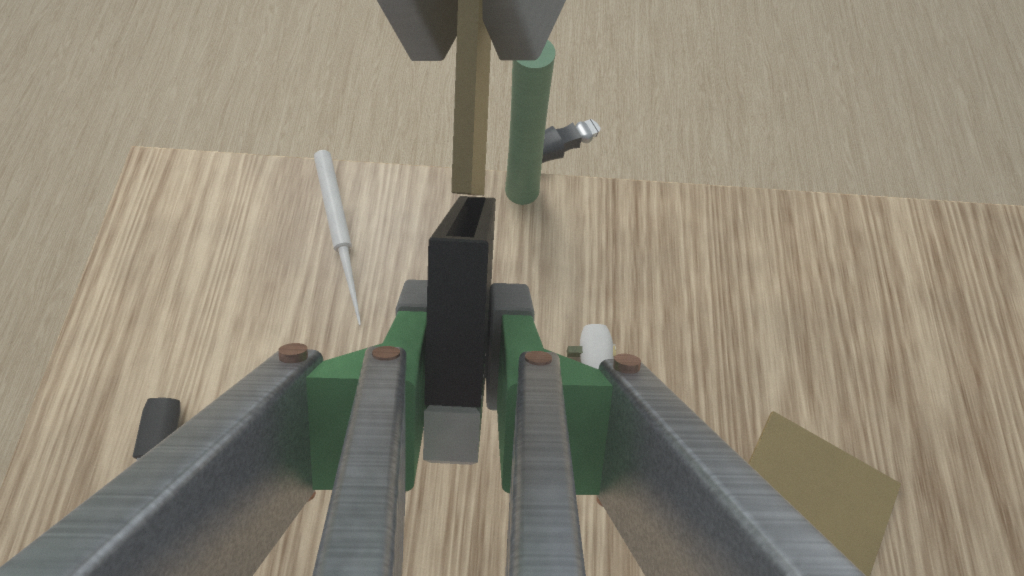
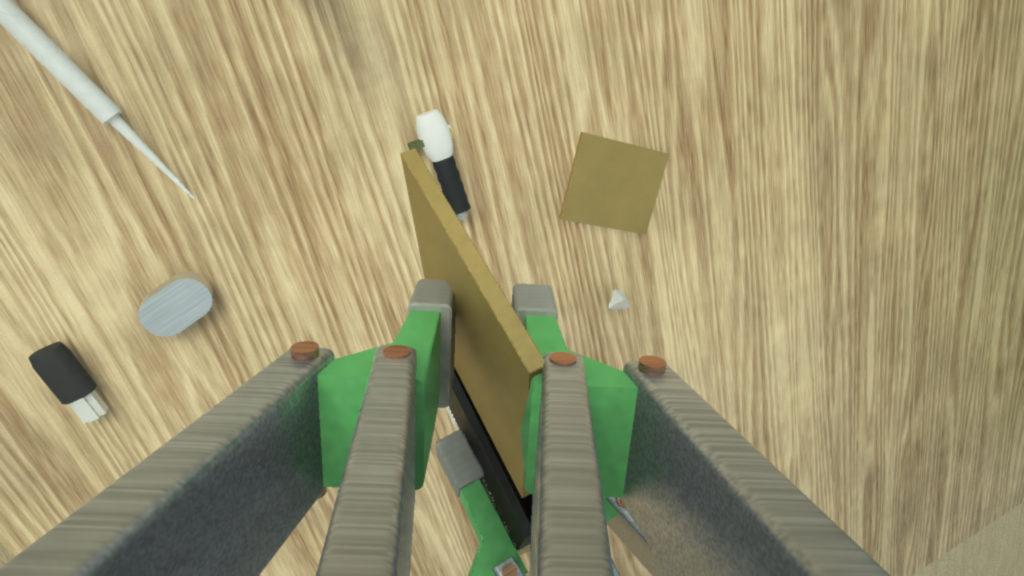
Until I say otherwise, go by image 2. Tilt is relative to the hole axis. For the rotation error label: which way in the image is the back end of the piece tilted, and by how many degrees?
Left, 3°

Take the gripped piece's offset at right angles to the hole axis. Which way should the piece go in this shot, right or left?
It should go right.

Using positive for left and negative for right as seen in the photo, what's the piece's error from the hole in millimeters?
+2.6 mm

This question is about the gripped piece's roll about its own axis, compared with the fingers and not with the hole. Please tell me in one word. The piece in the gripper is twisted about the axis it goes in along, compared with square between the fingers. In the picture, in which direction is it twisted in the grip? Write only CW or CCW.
CCW

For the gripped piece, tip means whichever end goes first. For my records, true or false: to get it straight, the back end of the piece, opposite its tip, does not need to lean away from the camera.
True

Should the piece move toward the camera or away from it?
toward
